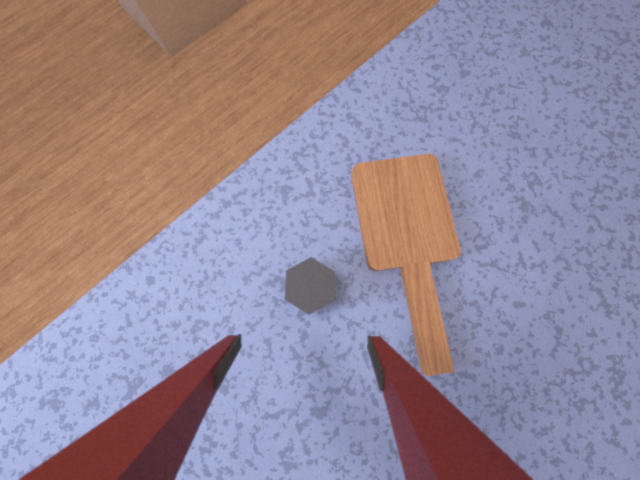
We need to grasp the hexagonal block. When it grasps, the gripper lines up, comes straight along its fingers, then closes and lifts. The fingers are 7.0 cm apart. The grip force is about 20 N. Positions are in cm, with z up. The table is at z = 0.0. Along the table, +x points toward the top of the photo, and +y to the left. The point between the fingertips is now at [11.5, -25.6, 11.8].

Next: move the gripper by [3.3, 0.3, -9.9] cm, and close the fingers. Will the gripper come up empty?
No

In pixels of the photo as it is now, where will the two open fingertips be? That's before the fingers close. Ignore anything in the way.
[272, 284] and [345, 285]

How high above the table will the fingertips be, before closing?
1.9 cm

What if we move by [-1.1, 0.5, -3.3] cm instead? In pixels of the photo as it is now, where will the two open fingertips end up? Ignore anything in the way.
[248, 348] and [352, 349]

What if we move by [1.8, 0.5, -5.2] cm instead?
[257, 303] and [347, 303]

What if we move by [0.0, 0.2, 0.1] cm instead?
[236, 340] and [363, 341]

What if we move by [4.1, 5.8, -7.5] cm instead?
[205, 275] and [284, 275]
